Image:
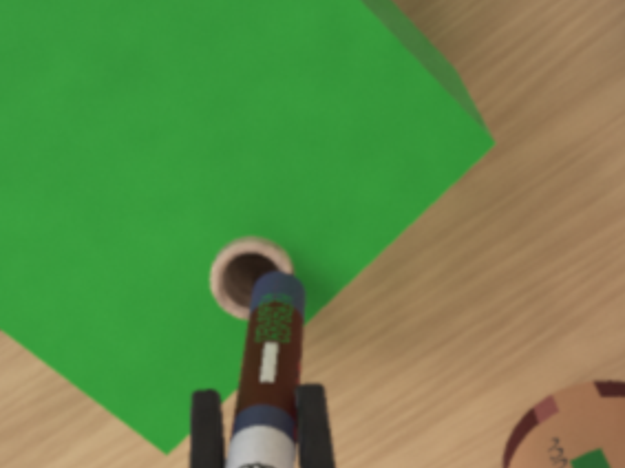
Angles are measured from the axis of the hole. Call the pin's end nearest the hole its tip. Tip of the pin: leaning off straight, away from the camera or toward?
Toward
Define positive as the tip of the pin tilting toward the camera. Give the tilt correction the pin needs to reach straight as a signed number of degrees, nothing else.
-5
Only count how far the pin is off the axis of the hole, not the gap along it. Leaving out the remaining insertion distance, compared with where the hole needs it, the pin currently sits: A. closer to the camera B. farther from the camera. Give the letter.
B
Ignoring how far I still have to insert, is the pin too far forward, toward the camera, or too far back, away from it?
It's too far back.
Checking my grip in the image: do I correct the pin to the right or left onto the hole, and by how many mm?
Left, 4.6 mm
